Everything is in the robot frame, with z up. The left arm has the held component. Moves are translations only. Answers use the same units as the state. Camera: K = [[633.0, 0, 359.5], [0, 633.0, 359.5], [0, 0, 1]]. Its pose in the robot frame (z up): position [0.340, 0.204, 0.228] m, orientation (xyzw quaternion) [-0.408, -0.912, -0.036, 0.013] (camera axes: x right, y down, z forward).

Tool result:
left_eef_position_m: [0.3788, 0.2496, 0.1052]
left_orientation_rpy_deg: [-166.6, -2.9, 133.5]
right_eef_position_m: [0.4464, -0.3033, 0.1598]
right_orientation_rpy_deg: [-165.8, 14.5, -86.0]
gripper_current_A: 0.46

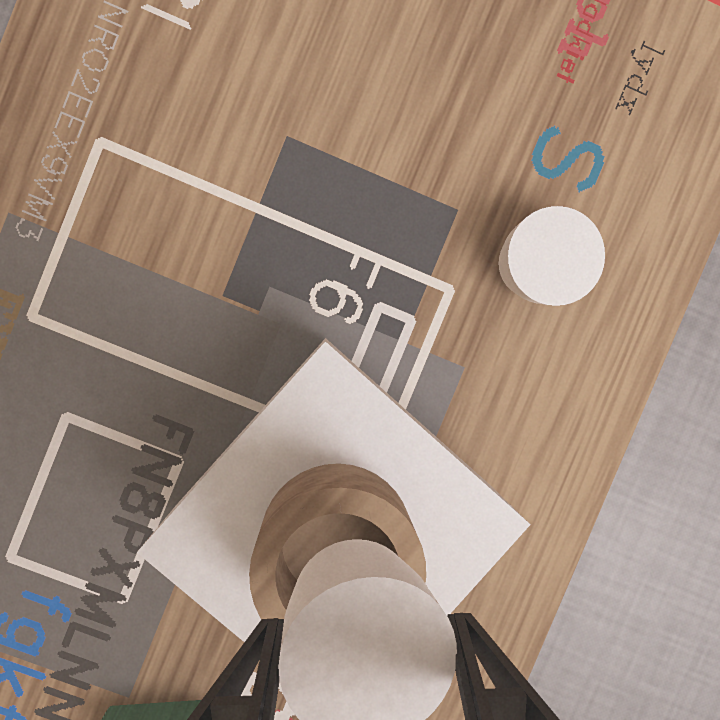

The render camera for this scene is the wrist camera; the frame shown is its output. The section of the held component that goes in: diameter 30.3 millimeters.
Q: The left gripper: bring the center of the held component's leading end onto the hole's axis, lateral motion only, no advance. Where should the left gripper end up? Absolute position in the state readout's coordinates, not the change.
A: [0.3835, 0.2500, 0.1052]
